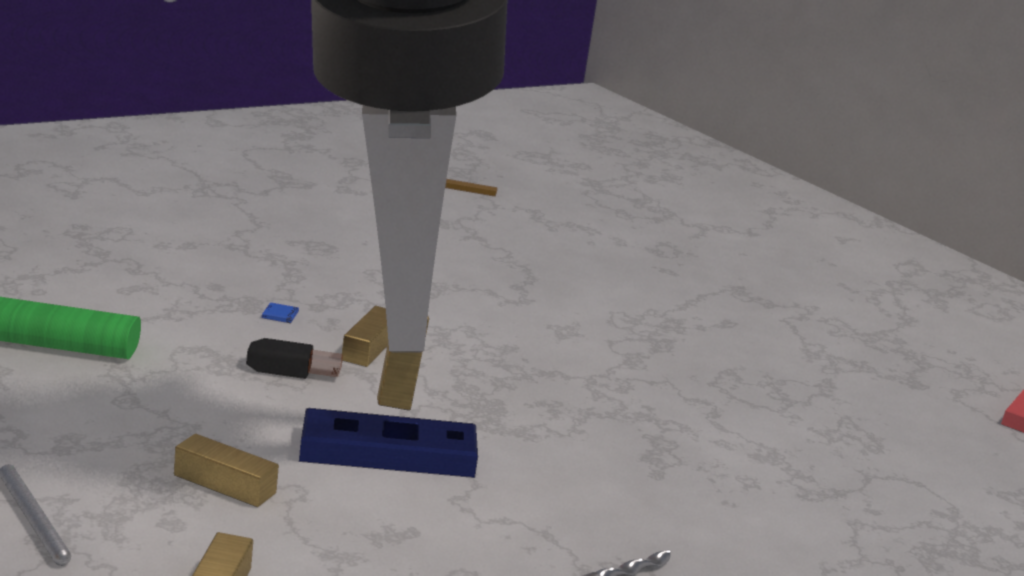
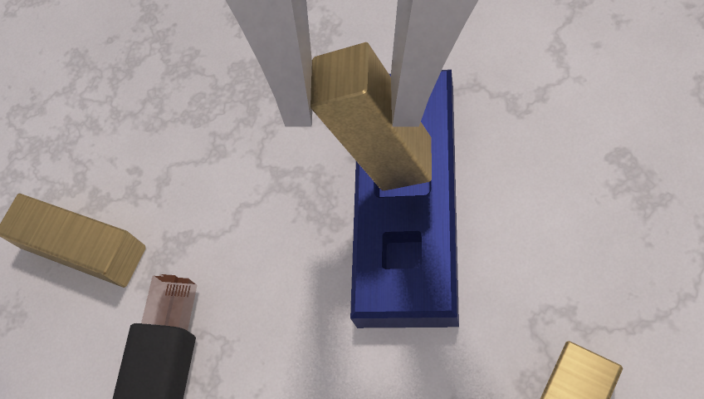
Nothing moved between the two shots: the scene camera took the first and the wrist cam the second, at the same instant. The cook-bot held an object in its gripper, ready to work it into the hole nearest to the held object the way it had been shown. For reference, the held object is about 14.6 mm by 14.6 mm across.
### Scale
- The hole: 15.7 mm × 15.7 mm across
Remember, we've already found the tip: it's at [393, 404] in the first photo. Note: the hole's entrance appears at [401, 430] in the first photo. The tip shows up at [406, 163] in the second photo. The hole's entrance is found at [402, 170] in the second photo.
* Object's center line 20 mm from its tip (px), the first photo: [402, 360]
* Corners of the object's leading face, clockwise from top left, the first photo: [377, 398], [407, 403], [409, 410], [378, 405]
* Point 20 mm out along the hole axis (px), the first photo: [405, 390]
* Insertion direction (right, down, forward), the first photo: [-0.14, 0.91, 0.39]
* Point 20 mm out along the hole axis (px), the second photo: [393, 138]
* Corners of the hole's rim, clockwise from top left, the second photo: [376, 147], [429, 145], [429, 194], [374, 196]
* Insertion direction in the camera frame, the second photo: [0.18, 0.40, 0.90]
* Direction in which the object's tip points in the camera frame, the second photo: [0.43, 0.45, 0.78]
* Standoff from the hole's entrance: 13.8 mm
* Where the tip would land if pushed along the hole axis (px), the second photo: [411, 185]
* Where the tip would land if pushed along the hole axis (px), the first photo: [390, 432]
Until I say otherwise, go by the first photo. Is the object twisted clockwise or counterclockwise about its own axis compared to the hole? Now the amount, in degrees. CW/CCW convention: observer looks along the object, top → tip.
Counterclockwise, 1 degree
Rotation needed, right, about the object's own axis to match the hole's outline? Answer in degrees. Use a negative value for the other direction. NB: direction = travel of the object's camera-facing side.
-1
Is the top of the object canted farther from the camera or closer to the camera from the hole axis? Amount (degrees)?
Farther, 16 degrees
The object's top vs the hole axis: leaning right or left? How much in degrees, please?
Right, 4 degrees
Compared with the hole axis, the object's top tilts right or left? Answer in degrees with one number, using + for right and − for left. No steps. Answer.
4
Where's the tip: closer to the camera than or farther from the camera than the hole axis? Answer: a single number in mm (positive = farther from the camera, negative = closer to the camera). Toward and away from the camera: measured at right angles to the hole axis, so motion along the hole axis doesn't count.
-3.0
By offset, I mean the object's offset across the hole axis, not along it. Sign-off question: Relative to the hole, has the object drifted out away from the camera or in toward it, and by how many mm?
In toward the camera, 3.0 mm
